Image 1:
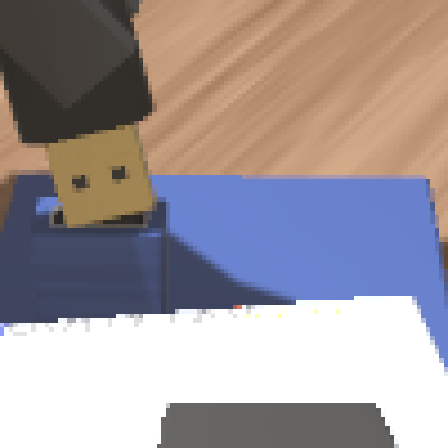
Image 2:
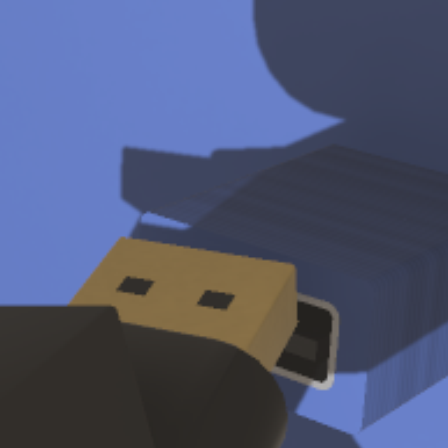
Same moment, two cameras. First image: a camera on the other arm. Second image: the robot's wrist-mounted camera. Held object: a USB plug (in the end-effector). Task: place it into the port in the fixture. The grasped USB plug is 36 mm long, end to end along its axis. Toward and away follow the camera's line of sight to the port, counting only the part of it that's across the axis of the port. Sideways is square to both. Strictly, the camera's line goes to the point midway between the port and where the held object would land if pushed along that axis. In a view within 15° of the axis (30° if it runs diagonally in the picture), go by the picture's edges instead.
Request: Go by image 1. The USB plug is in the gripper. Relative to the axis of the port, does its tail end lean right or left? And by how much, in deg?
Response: left, 13 degrees
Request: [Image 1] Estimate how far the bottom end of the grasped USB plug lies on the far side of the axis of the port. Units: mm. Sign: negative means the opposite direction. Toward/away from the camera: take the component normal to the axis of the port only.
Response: -2.9
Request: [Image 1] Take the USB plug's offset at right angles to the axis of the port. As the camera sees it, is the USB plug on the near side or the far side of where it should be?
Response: the near side
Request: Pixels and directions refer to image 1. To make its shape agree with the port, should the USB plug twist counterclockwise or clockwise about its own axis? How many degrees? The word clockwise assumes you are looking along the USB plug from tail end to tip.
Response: clockwise, 2 degrees
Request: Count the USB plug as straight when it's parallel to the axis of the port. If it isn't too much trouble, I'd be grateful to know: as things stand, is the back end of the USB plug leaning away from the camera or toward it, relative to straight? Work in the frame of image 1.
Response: Away
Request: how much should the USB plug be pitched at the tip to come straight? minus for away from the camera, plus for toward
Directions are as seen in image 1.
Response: -14°
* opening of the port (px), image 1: (99, 216)
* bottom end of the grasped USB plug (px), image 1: (112, 214)
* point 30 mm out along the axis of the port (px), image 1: (91, 9)
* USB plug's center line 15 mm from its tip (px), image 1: (82, 106)
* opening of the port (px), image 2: (246, 319)
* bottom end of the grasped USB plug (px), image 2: (207, 278)
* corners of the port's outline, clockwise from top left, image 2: (170, 257), (333, 311), (326, 384), (165, 326)
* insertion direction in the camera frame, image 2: [0.66, -0.08, 0.75]
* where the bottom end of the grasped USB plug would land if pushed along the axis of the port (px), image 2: (223, 271)
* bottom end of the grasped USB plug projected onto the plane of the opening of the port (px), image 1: (112, 226)
